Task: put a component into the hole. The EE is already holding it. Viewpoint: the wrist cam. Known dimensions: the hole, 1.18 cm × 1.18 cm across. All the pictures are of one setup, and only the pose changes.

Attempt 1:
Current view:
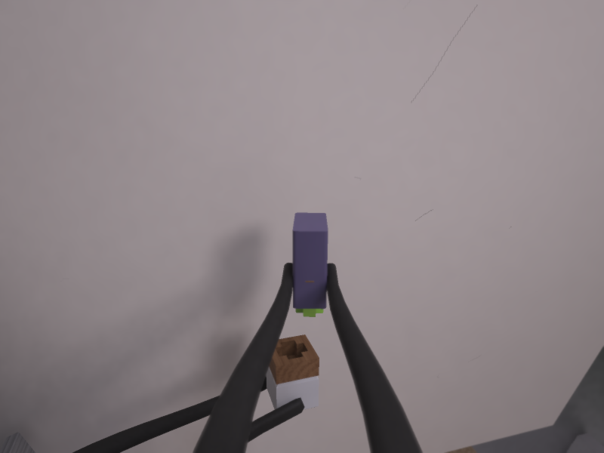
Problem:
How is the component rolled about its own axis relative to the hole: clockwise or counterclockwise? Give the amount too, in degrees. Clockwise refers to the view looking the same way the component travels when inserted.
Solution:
clockwise, 19°
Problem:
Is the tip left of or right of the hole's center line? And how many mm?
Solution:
right, 7.0 mm
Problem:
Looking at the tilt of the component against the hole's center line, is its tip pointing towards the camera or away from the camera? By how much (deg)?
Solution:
0°
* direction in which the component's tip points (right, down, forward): [-0.01, 0.96, 0.29]
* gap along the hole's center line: 17.8 mm

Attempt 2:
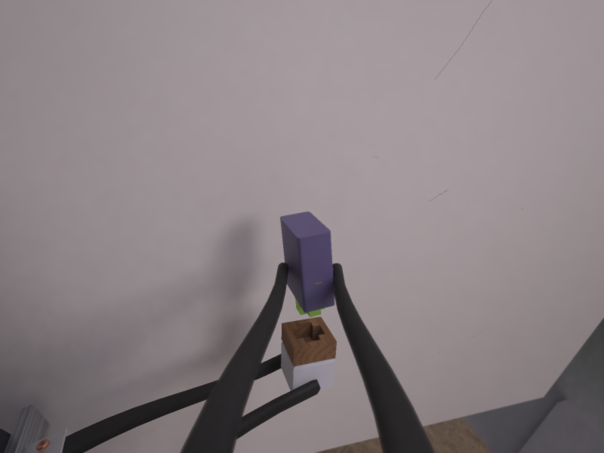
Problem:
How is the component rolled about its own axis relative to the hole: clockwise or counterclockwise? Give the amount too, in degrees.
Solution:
0°
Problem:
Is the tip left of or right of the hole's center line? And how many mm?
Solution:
right, 0.6 mm
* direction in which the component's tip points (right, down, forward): [0.07, 0.93, 0.36]
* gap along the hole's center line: 10.7 mm
